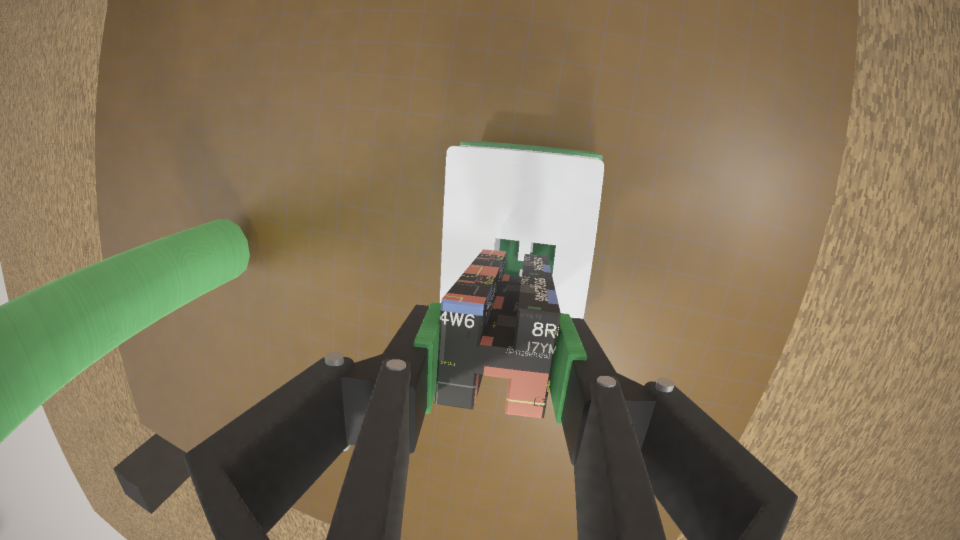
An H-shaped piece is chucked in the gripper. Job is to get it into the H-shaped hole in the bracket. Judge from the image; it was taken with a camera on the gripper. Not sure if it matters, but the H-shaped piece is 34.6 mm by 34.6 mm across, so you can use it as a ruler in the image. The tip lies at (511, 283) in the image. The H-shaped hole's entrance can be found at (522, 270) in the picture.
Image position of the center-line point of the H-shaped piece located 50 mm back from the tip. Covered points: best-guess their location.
(506, 308)

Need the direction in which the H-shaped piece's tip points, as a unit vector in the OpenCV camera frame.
[0.12, -0.18, 0.98]

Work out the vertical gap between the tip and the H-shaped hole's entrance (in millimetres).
34.7 mm

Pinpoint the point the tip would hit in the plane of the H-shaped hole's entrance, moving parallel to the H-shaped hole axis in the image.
(519, 265)

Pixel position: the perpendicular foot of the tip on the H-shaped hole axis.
(515, 289)

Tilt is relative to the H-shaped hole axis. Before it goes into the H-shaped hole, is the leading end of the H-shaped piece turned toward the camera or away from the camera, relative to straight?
away

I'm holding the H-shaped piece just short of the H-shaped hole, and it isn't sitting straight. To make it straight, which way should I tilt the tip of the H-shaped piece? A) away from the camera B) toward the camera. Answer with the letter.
B

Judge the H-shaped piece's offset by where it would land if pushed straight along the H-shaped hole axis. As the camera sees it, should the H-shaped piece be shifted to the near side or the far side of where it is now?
the far side

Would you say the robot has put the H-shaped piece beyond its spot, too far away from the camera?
No

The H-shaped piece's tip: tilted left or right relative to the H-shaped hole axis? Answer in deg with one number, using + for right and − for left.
-2

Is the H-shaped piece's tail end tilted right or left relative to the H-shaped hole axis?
right
